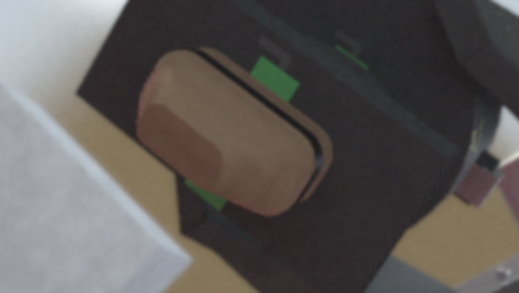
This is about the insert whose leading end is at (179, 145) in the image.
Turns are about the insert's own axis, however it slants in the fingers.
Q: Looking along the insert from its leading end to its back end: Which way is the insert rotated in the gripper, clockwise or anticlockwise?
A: Anticlockwise

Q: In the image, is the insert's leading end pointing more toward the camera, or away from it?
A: Toward

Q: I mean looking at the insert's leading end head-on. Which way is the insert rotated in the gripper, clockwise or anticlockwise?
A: Anticlockwise

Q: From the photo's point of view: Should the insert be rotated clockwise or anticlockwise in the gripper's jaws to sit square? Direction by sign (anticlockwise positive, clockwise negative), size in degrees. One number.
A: -24
